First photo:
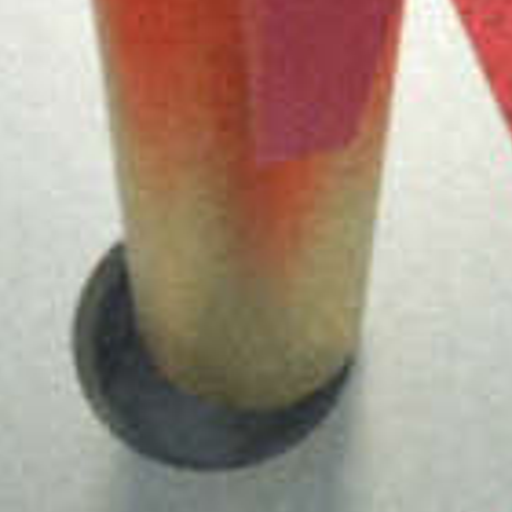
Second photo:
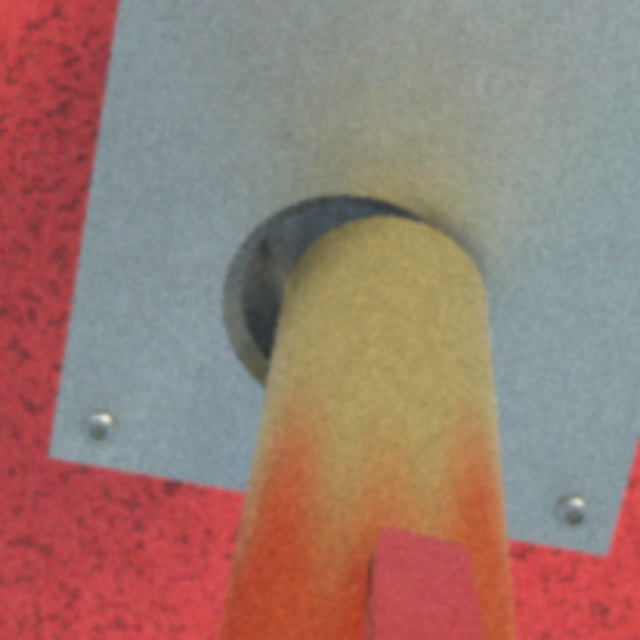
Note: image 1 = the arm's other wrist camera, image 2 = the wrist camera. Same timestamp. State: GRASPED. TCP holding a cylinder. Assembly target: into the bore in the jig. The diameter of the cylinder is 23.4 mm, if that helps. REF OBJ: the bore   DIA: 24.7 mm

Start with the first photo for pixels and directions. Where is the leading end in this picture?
(249, 297)

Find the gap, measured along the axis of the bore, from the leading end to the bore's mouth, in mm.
1.9 mm

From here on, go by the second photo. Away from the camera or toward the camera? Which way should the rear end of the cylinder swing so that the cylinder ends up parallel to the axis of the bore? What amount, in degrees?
0 degrees

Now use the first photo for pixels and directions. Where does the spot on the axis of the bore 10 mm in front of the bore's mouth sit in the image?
(211, 292)

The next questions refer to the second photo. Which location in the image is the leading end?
(385, 310)

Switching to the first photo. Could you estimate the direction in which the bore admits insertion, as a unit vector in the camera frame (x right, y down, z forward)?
[-0.02, 0.56, 0.83]

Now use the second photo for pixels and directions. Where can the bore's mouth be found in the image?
(345, 307)

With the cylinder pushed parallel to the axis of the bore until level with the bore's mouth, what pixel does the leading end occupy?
(385, 302)

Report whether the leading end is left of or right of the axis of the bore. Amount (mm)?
right, 4.6 mm

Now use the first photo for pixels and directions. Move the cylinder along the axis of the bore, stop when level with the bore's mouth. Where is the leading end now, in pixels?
(249, 305)

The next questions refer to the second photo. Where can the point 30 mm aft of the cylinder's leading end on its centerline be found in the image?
(376, 472)

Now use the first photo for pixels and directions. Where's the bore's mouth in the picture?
(213, 332)

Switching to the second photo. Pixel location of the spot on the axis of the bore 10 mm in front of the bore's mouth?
(340, 354)

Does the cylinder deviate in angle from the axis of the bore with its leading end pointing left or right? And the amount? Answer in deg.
0 degrees

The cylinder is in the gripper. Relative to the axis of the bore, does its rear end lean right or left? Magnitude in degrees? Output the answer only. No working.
0 degrees

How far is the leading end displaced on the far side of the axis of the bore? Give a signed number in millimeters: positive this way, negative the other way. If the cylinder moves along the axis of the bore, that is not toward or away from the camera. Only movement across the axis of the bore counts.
-1.1

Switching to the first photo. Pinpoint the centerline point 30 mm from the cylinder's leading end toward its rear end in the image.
(249, 157)
